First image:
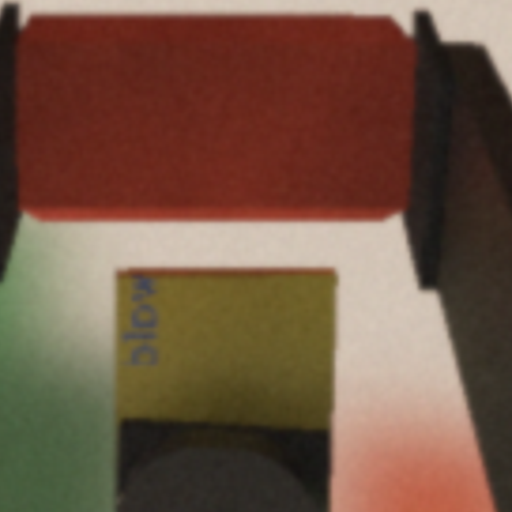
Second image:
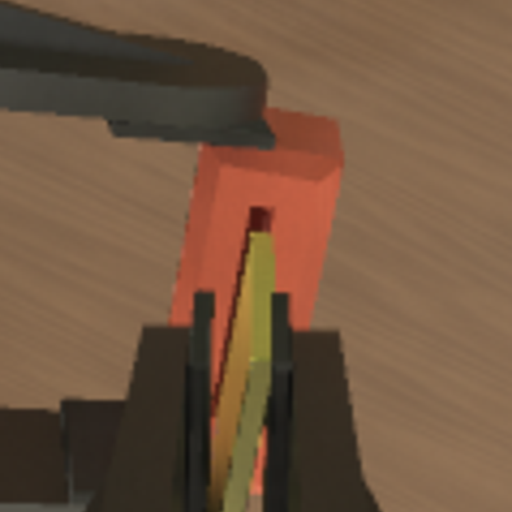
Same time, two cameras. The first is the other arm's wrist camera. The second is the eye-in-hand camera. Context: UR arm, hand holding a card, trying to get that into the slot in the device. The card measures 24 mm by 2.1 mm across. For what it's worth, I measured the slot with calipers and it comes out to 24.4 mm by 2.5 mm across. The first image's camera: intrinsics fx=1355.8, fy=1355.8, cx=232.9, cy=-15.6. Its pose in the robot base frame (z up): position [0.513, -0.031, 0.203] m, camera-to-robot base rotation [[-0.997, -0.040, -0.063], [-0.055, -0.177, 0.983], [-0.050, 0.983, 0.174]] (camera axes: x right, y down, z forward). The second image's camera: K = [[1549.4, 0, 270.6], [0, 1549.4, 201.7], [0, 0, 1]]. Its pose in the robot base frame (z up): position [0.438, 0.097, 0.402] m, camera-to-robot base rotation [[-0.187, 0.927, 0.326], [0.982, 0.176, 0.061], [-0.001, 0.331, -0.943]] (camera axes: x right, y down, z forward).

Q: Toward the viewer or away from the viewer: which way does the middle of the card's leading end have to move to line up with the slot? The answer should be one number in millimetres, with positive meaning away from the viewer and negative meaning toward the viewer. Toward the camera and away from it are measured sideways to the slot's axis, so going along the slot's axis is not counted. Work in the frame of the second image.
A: -0.1
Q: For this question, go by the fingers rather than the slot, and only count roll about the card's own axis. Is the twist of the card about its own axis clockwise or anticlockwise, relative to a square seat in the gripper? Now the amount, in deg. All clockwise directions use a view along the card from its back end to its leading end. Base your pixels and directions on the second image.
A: 9° clockwise
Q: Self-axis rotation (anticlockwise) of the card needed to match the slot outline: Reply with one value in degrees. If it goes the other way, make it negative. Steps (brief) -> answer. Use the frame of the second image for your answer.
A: Across its leading end, its midline runs from (231, 341) to (251, 344)
Matched to the slot, that would run from (231, 341) to (251, 344)
So it's rolled about 0°
Answer: 0
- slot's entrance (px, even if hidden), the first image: (227, 205)
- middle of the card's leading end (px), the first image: (226, 270)
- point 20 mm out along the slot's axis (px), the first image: (224, 380)
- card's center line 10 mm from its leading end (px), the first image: (224, 357)
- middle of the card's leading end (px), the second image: (241, 342)
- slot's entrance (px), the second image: (241, 315)
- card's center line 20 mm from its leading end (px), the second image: (238, 429)
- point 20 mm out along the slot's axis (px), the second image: (238, 394)
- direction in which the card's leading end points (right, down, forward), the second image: [-0.01, -0.30, 0.95]
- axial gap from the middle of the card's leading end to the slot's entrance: 7.3 mm
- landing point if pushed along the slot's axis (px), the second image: (242, 316)
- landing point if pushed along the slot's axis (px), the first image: (227, 205)
